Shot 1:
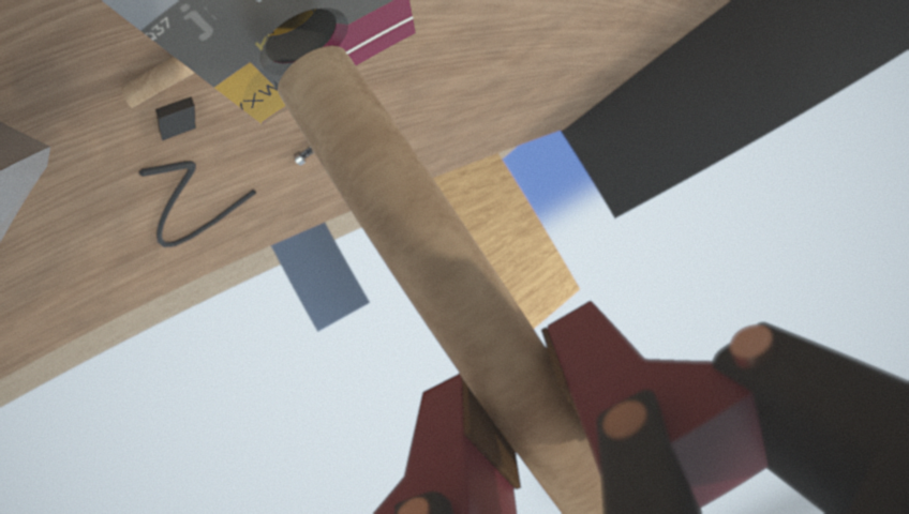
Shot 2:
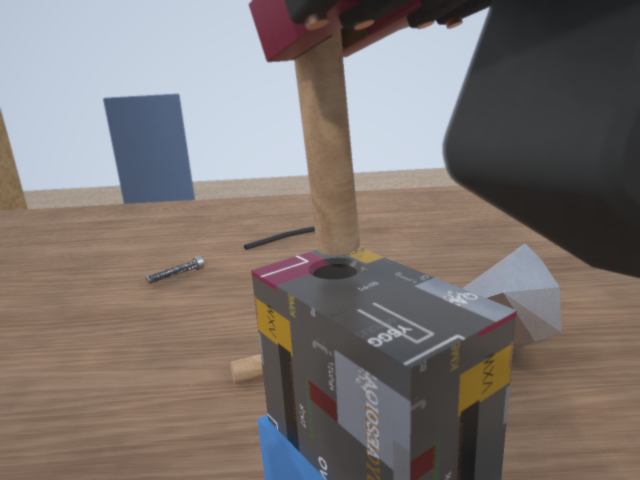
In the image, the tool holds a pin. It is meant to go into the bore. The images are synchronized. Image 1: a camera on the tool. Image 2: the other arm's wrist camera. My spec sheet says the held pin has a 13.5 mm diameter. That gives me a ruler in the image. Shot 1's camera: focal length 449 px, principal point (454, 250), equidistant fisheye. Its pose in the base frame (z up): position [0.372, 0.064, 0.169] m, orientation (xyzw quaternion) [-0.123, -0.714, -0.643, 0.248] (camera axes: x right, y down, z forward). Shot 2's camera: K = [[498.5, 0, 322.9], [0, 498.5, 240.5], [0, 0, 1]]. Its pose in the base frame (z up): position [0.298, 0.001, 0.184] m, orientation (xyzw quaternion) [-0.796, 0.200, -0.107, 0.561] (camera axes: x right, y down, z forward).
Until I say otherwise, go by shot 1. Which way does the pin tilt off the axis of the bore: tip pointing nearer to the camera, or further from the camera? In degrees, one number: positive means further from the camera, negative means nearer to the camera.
-1
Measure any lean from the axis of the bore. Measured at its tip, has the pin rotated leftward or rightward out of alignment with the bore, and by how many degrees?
Leftward, 3°
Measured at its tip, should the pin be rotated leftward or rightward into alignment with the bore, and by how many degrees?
Rightward, 3°
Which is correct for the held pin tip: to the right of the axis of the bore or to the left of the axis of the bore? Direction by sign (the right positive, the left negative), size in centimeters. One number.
-0.14
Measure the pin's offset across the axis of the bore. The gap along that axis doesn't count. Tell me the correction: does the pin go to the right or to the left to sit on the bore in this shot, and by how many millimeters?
To the right, 1.4 millimeters
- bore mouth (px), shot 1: (304, 43)
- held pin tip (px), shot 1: (313, 74)
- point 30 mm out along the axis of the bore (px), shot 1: (383, 180)
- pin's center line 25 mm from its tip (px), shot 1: (389, 191)
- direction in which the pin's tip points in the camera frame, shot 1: [-0.56, -0.83, 0.02]
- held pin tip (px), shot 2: (338, 246)
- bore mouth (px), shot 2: (335, 268)
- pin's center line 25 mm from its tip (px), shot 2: (330, 169)
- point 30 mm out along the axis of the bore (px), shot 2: (330, 175)
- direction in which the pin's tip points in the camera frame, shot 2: [0.11, 0.93, 0.36]
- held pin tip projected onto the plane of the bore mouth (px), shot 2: (339, 267)
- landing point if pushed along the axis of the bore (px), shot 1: (297, 45)
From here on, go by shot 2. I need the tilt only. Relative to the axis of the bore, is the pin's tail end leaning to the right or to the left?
left
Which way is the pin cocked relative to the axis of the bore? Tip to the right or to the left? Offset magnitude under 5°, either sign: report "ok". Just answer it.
ok
